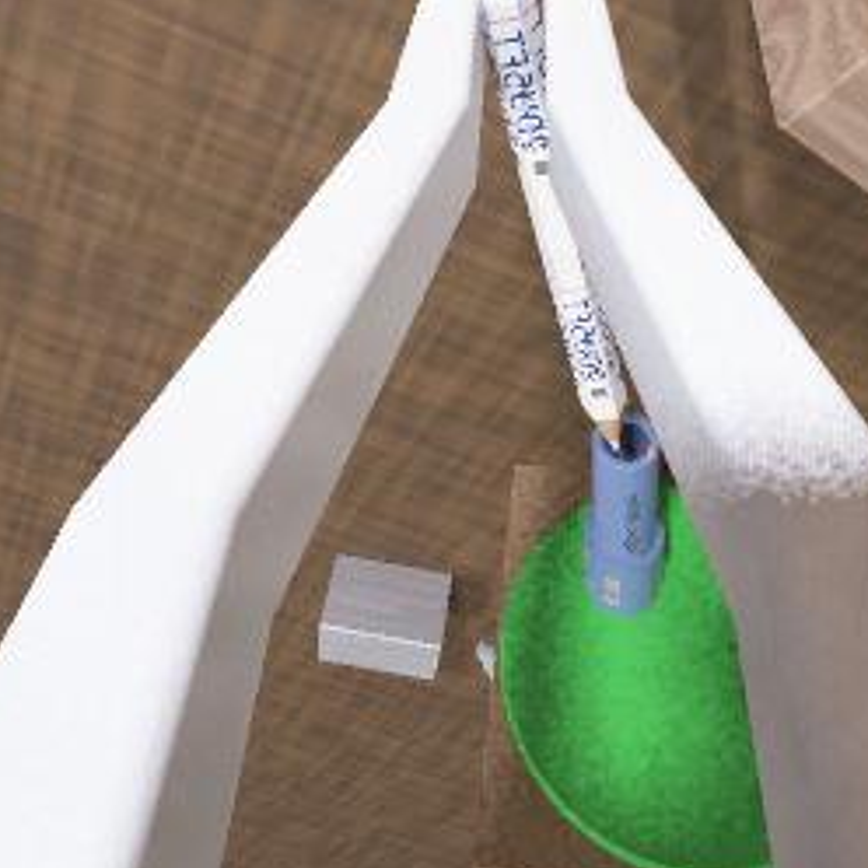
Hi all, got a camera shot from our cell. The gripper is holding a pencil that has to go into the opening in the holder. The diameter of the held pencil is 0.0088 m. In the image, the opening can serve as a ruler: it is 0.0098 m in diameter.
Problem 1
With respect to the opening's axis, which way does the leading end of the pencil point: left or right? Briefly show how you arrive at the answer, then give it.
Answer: Leading end at [615, 447]
50 mm back along its center line: [571, 270]
If it were straight, that would be at [618, 267]
The difference has a component of 46.9 px left
At about 5.85 px/mm, that's 46.9 / 5.85 = 8.0 mm
Its back end leans asin(8.0 / 50) = 9° that way, so its leading end points right
=> right
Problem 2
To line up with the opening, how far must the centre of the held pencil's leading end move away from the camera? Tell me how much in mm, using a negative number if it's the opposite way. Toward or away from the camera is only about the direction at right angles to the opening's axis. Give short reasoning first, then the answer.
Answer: Leading end at [615, 447], opening at [626, 438]
Gap along the axis ≈ 13.3 mm
Pushed straight in, it lands at [615, 486]
Its miss has a component of 48.5 px toward the camera
Scale that way ≈ 4.16 px/mm
Offset = 48.5 / 4.16 = 11.7 mm
=> 11.7
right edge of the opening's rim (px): [649, 440]
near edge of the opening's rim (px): [626, 458]
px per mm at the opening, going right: 4.7
